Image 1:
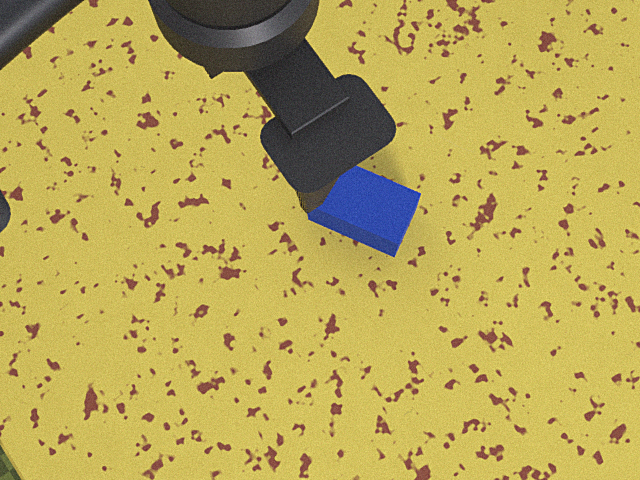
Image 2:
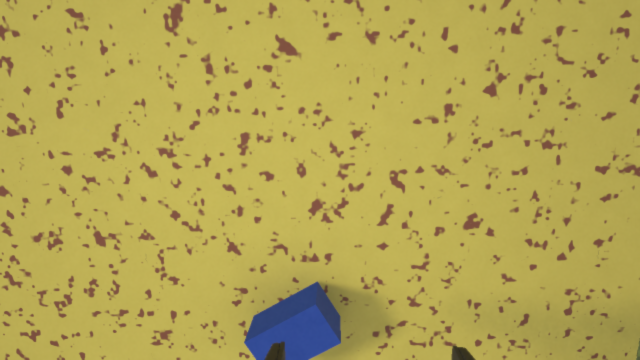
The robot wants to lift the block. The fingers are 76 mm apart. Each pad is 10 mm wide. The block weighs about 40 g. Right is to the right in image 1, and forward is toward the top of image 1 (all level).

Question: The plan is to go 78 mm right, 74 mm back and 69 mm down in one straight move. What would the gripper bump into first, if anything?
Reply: The block
